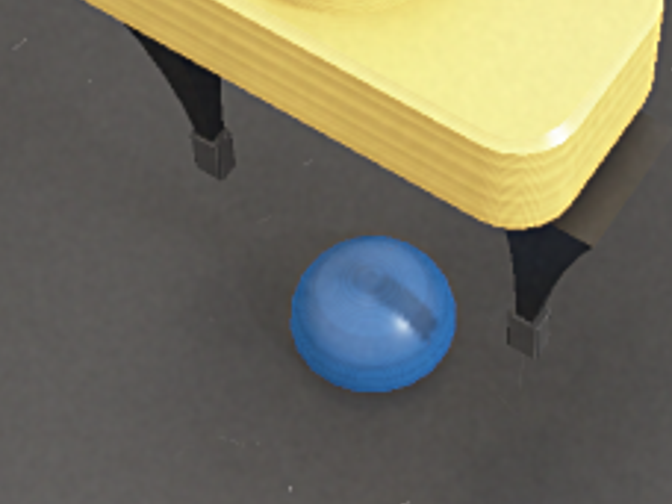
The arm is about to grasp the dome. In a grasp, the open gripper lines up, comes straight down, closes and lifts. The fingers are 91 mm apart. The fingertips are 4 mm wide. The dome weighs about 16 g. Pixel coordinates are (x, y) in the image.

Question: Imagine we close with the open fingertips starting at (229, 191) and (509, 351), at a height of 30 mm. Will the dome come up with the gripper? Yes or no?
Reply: No
